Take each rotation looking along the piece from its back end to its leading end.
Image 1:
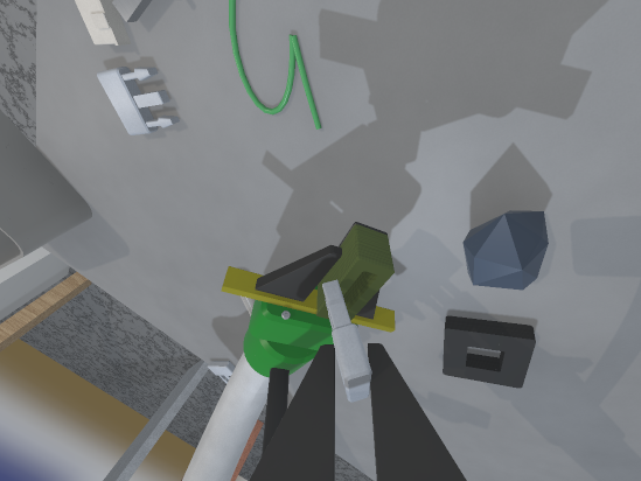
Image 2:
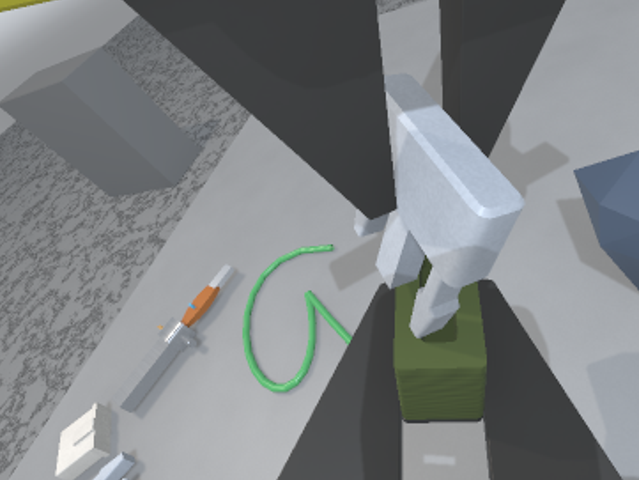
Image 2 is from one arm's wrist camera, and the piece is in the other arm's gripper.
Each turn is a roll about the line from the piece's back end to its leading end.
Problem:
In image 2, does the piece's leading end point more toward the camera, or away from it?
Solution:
away
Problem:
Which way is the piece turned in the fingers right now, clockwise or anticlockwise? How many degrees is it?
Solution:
anticlockwise, 1°
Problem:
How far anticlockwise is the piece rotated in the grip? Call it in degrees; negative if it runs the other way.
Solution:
1
